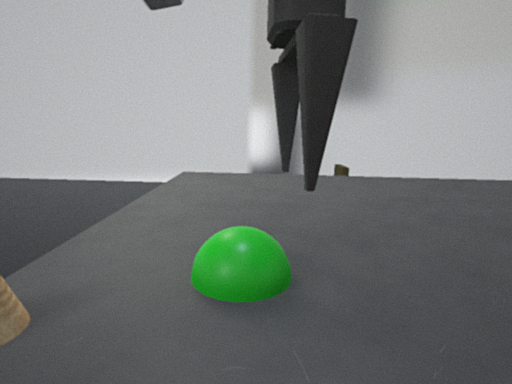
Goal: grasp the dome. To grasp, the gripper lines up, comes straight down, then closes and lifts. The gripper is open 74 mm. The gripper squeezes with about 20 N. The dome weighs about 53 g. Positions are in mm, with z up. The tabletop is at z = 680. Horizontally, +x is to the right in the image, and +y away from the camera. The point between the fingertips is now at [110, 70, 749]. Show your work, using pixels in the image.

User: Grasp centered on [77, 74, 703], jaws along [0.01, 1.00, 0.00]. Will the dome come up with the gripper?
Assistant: Open fingertips: [242, 263] and [247, 226]
Their height above the table: 23 mm
Way in: clear.
The fingers overlap it by 12 mm from their tips.
They meet a corner or a slope.
That's too steep for friction to hold.
Answer: No
